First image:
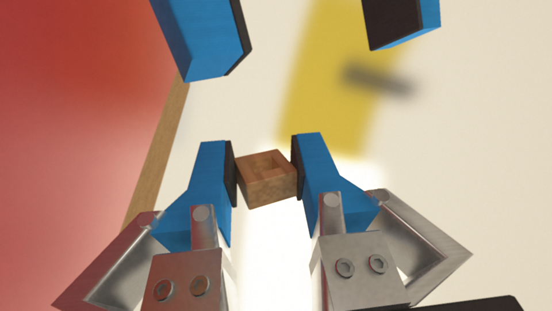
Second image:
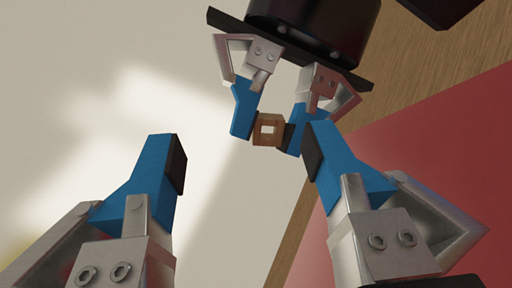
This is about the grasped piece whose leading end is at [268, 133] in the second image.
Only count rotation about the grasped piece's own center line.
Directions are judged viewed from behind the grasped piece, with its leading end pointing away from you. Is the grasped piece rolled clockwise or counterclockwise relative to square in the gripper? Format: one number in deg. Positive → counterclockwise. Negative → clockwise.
-17
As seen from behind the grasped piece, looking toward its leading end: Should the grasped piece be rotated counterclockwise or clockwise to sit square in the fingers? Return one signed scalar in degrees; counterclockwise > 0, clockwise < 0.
17
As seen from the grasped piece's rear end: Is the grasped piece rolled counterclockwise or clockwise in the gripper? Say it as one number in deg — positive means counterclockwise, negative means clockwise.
-17
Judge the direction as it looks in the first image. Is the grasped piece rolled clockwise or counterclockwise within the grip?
counterclockwise
